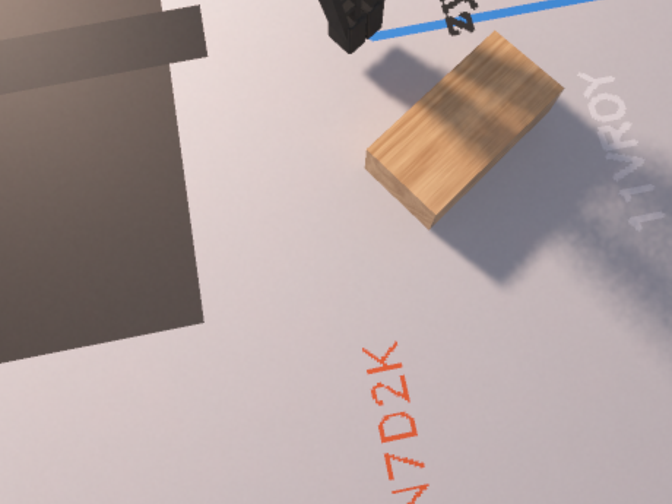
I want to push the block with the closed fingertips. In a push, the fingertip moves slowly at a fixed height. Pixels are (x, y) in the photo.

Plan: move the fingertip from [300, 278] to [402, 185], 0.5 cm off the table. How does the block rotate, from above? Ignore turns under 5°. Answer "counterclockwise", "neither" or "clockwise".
neither
